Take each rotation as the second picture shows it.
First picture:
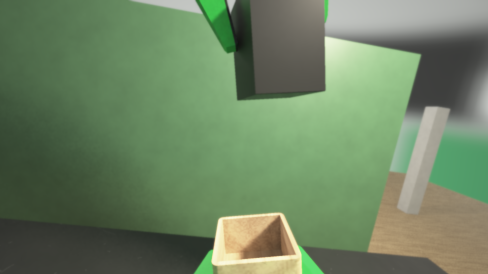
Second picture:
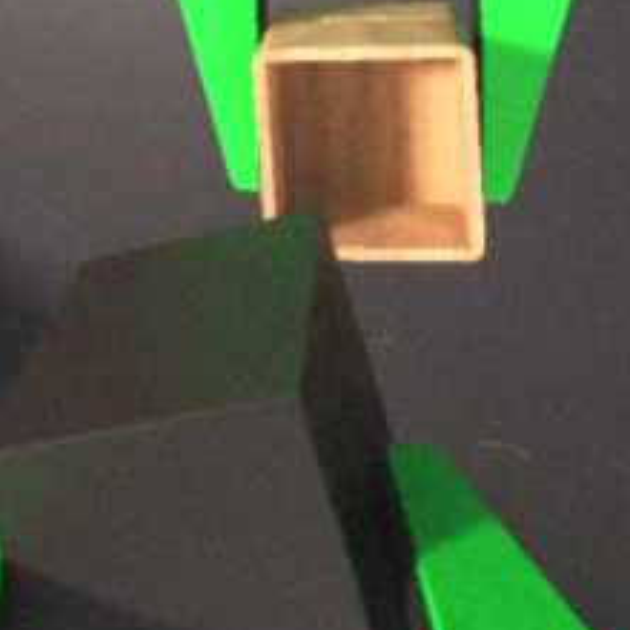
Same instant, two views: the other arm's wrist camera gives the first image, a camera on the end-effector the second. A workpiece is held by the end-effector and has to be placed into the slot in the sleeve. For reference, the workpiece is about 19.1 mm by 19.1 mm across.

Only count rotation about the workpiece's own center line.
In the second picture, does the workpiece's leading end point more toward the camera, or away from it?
Away
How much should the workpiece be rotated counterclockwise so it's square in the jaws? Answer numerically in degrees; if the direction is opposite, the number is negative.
-14
